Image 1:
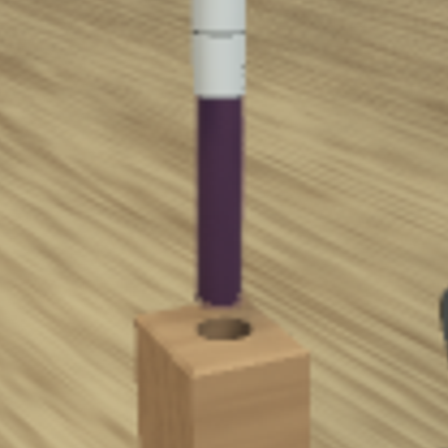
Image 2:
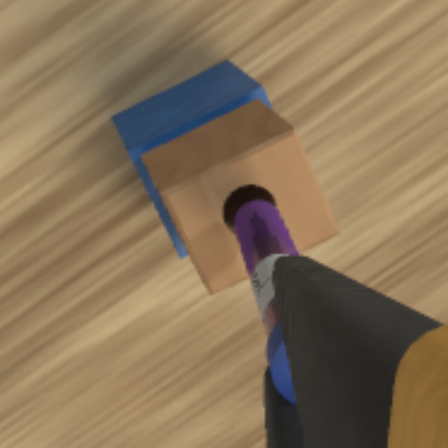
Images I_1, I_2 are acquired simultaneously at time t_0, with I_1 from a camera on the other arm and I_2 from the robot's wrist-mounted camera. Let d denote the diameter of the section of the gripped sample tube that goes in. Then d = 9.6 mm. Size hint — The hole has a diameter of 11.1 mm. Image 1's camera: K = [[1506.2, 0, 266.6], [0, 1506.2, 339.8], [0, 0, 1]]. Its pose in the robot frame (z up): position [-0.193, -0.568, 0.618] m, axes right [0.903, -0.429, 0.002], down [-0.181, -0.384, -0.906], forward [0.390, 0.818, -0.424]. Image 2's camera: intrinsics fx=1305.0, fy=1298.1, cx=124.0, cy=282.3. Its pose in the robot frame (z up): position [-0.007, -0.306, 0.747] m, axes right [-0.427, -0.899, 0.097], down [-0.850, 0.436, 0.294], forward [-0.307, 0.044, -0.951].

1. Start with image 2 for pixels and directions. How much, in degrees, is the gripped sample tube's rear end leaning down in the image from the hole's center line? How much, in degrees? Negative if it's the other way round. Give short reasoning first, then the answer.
Tip at (257, 222)
20 mm back along its center line: (267, 249)
If it were straight, that would be at (278, 250)
The difference has a component of 1.1 px up in the image
At about 5.26 px/mm, that's 1.1 / 5.26 = 0.2 mm
Its rear end leans asin(0.2 / 20) = 1° that way, so its tip points down in the image
Answer: -1

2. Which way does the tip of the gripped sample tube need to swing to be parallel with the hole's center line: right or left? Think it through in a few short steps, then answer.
Tip at (257, 222)
20 mm back along its center line: (267, 249)
If it were straight, that would be at (278, 250)
The difference has a component of 11.0 px left
At about 5.4 px/mm, that's 11.0 / 5.4 = 2.0 mm
Its rear end leans asin(2.0 / 20) = 6° that way, so its tip points right
Answer: Left

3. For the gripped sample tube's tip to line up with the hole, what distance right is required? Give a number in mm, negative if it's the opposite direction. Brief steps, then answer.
Tip at (257, 222), hole at (249, 211)
Gap along the axis ≈ 5.6 mm
Pushed straight in, it lands at (252, 215)
Its miss has a component of 2.6 px right
Scale that way ≈ 4.91 px/mm
Offset = 2.6 / 4.91 = 0.5 mm
Answer: -0.5
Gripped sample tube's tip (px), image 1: (218, 303)
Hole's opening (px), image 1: (223, 329)
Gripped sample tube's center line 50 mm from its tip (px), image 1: (219, 42)
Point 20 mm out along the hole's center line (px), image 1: (222, 233)
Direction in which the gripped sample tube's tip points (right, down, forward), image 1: [-0.01, 0.94, 0.33]
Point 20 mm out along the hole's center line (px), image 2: (269, 237)
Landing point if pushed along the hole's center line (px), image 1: (219, 330)

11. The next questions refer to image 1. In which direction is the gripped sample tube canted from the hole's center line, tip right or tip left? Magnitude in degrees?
Left, 1°

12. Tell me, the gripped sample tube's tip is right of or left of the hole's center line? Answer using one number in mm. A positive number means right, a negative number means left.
-0.9
